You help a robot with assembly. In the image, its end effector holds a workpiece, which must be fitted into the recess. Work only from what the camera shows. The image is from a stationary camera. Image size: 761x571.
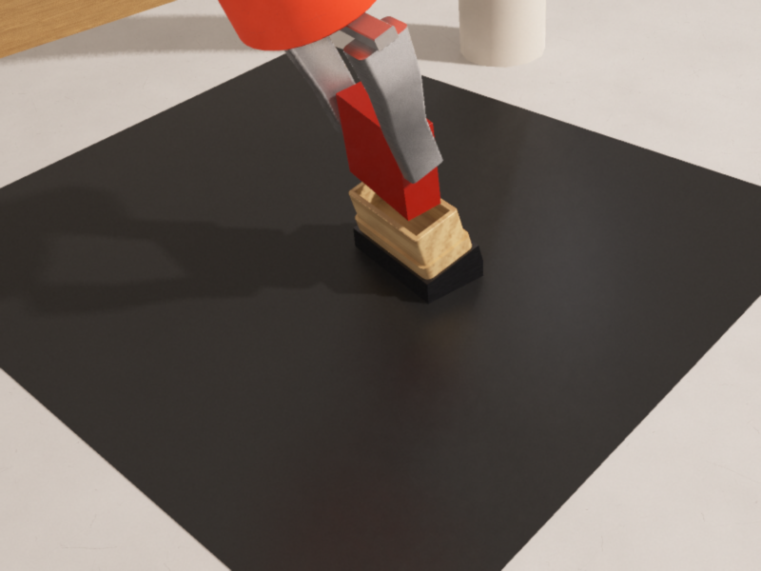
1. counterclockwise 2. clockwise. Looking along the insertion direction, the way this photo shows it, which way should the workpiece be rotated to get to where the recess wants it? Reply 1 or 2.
1
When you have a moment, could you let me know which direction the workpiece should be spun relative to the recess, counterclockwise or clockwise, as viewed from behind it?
Counterclockwise
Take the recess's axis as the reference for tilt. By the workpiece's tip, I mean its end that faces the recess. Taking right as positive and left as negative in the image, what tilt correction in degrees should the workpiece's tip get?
9°
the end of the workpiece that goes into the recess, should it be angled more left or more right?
right
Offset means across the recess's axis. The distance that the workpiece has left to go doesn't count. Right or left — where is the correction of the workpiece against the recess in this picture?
Right
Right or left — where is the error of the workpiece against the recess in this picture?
Left
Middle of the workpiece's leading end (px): (394, 187)
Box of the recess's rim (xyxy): [354, 168, 450, 236]
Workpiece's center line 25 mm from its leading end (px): (388, 148)
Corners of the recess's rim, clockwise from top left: (354, 191), (386, 168), (450, 210), (416, 236)
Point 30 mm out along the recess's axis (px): (385, 158)
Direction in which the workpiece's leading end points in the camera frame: [0.12, 0.70, 0.70]
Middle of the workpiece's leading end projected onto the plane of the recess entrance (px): (399, 201)
